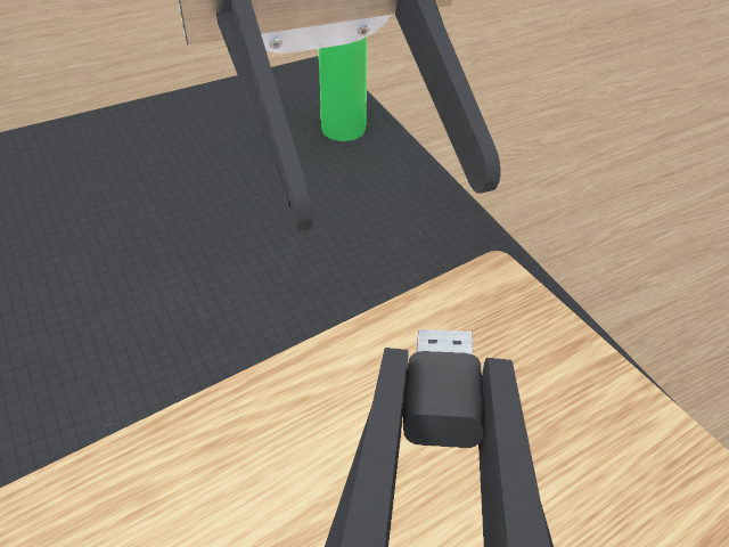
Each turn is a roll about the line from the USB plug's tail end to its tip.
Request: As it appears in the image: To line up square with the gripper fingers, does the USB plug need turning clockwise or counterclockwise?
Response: clockwise
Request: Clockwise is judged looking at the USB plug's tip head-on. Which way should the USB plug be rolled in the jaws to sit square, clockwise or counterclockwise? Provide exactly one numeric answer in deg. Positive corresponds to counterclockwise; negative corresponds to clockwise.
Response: 3.4
